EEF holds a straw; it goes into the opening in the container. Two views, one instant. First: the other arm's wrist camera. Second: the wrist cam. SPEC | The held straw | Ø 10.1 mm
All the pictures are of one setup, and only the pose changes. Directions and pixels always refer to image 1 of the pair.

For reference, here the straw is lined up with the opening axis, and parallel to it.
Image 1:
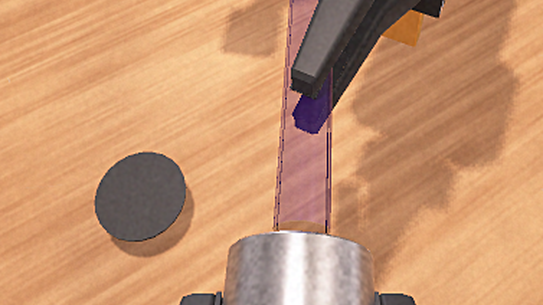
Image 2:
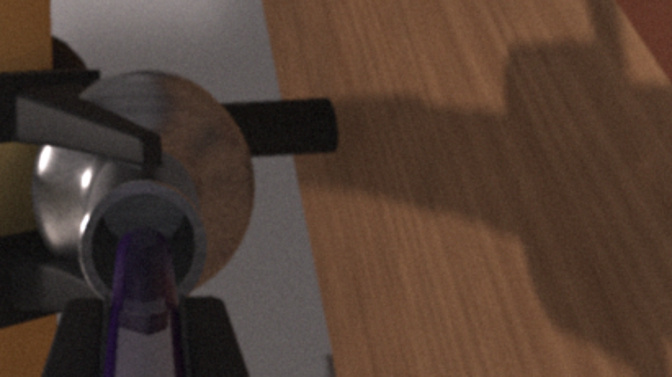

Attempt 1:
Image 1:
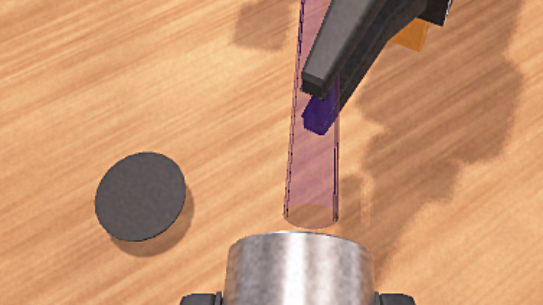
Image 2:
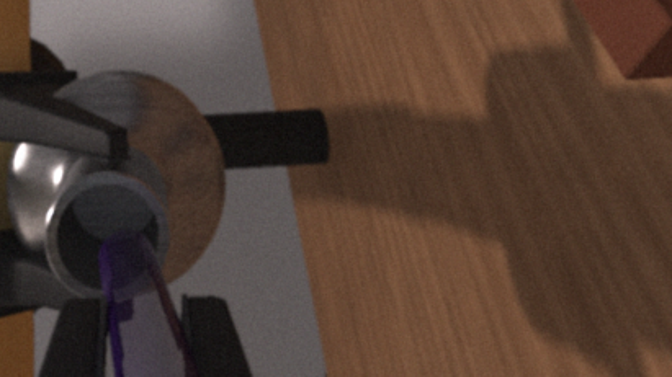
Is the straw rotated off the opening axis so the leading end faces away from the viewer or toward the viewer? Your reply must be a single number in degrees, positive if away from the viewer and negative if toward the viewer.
-6

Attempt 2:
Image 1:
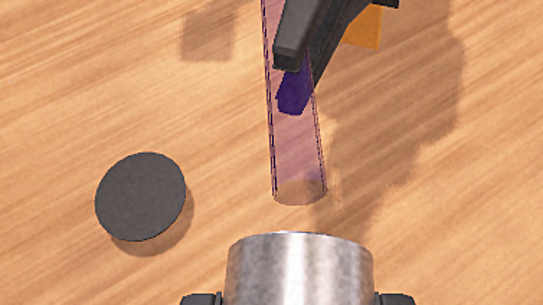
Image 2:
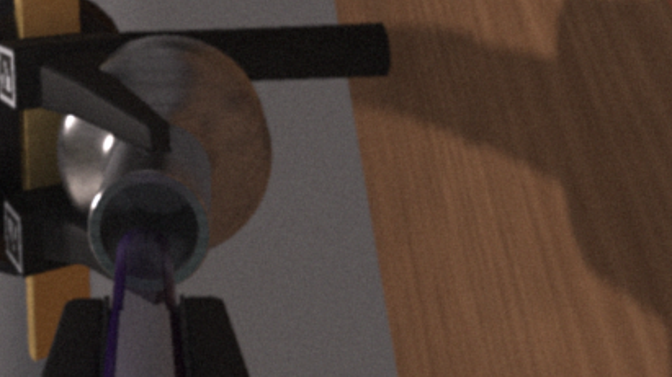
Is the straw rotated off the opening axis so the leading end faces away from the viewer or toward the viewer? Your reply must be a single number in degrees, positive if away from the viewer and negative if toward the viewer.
-6
